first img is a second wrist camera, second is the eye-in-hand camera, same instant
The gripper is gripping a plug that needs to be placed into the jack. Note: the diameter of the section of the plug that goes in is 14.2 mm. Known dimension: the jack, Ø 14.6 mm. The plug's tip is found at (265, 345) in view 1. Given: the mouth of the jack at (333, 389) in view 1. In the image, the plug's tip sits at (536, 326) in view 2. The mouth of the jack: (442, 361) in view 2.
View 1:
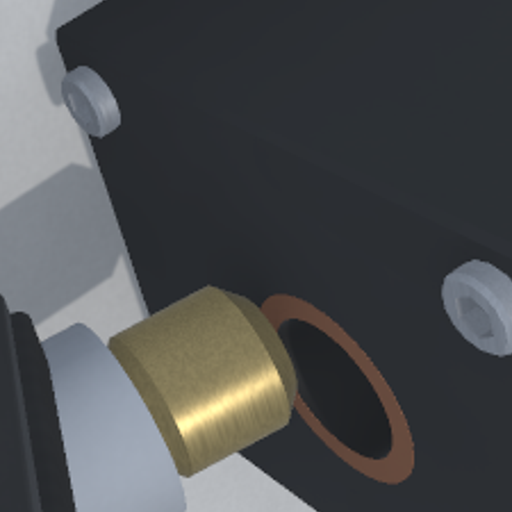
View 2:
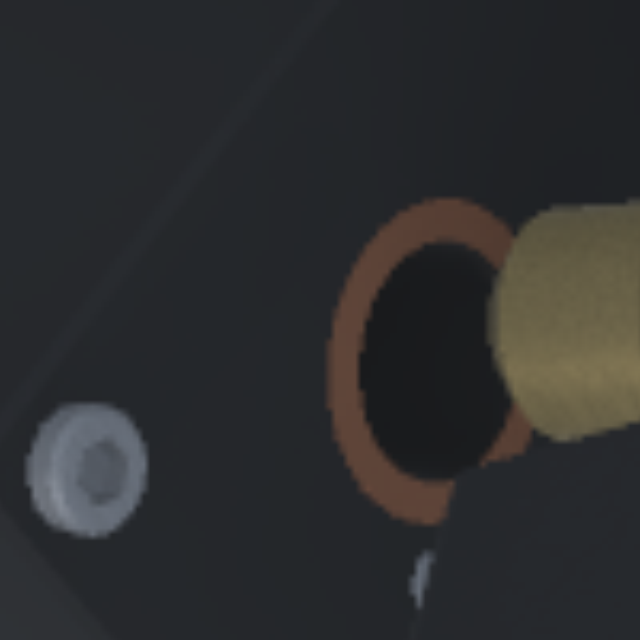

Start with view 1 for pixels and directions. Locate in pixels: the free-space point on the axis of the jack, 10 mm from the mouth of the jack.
(242, 450)

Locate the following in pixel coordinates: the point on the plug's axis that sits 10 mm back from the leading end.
(167, 397)

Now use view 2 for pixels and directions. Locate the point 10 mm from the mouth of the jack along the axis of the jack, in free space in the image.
(572, 375)

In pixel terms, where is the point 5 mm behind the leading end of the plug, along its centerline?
(604, 323)

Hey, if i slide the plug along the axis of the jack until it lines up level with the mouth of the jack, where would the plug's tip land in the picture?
(513, 324)

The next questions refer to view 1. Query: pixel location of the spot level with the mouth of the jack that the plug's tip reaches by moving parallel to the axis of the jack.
(281, 334)

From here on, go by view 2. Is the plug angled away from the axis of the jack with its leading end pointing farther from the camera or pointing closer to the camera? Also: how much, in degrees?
5.1° closer

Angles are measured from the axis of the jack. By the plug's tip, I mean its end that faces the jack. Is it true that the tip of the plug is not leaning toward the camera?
No

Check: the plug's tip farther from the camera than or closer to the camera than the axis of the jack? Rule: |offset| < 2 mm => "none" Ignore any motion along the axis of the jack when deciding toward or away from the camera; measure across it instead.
Farther

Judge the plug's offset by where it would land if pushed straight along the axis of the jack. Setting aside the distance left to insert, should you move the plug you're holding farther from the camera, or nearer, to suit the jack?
Nearer

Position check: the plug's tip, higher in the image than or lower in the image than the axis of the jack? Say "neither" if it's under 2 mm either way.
Higher

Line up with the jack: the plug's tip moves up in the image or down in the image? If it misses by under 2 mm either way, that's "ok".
Down

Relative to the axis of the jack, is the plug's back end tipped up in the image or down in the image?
Up
